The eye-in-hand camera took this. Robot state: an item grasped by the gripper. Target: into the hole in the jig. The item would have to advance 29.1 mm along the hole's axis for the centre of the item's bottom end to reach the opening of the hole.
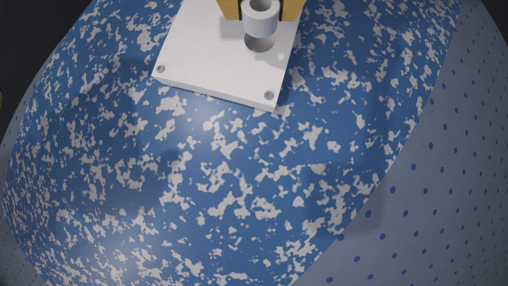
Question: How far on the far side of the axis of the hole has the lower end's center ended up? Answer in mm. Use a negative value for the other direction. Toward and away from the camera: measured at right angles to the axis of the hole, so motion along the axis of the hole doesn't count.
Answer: -7

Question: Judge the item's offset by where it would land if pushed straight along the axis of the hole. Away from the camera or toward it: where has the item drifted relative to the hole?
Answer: Toward it

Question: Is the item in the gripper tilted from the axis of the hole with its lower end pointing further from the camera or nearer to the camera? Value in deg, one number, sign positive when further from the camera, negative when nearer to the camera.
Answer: 0
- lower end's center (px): [260, 24]
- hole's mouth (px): [259, 38]
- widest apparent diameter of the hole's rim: 31 px
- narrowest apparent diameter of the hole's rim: 26 px
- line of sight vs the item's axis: 32°
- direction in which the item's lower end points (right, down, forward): [0.02, 0.02, 1.00]
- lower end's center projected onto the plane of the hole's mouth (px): [259, 49]
